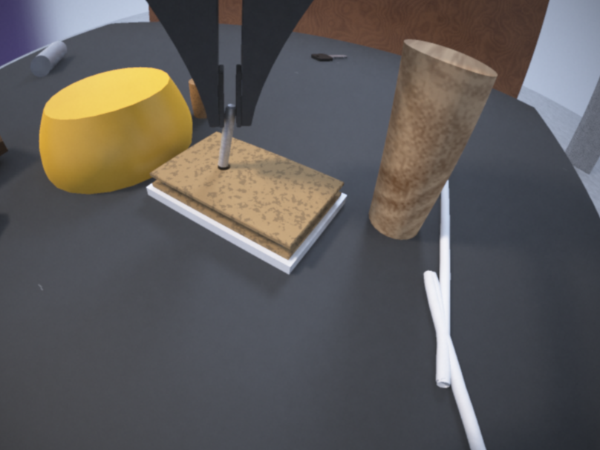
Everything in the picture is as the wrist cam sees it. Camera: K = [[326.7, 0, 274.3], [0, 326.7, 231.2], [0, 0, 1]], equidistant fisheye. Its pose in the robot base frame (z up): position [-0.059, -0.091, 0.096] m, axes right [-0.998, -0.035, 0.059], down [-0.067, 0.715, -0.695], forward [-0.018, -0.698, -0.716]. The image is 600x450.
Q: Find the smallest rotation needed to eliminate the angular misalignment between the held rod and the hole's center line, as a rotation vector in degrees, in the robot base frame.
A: [-4, 8, 0]
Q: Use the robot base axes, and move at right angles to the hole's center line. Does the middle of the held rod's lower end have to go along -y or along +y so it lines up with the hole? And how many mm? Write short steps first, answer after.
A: Move right ≈ 0.5 mm, along [-0.98, -0.18, 0.00]
Move to the far side ≈ -0.2 mm, along [0.18, -0.98, 0.00]
y: 0.5 × -0.18 + -0.2 × -0.98 = 0.1 mm
=> +y, 0.1 mm
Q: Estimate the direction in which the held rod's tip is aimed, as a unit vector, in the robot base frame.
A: [0.14, 0.06, -0.99]
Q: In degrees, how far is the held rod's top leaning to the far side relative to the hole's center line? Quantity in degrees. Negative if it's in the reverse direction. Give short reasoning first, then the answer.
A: If it were straight, the held rod would be seen about 56° from end-on
It's seen about 58° from end-on
Its top leans 58 - 56 = 2° to the far side, so its tip points to the near side
=> 2
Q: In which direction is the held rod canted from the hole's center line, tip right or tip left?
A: Left
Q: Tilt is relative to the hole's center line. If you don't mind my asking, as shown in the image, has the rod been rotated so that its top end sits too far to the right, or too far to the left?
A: Its top end sits 9° too far to the right.
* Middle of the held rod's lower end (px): (222,165)
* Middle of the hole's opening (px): (224,166)
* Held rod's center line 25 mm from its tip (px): (230,114)
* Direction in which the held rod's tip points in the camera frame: [-0.20, 0.72, 0.66]
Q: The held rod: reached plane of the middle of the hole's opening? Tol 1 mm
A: Yes
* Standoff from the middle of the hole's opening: 0.4 mm
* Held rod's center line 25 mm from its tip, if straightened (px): (220,115)
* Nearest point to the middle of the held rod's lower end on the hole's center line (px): (224,165)
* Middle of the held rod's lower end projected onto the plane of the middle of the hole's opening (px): (222,166)
